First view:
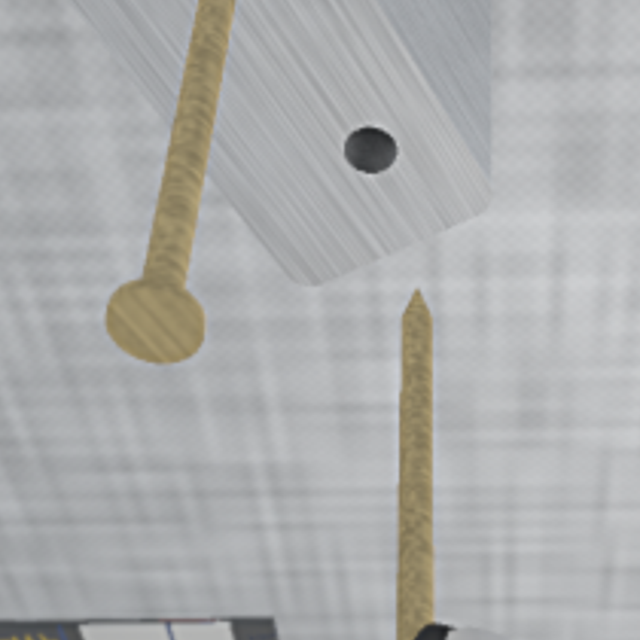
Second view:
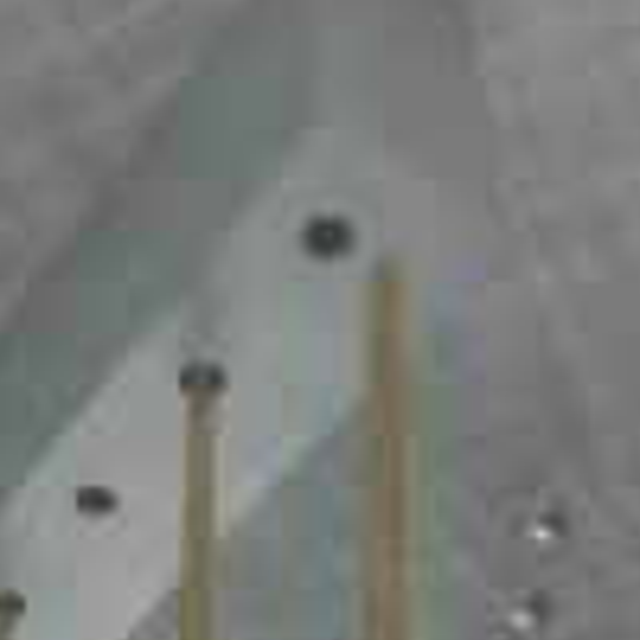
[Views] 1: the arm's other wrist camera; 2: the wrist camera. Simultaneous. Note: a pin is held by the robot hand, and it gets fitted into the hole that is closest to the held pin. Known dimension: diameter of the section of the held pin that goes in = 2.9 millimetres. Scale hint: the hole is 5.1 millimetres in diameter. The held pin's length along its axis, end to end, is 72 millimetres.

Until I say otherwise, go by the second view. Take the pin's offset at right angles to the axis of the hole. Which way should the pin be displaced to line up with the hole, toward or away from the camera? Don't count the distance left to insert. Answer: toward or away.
away
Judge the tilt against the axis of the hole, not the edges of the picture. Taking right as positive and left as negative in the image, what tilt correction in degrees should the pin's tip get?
-3°
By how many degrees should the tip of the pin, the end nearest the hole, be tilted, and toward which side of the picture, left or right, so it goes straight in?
3° to the left
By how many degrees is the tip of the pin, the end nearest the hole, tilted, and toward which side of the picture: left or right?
3° to the right
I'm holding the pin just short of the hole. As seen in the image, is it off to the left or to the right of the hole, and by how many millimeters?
To the right, 5.2 mm
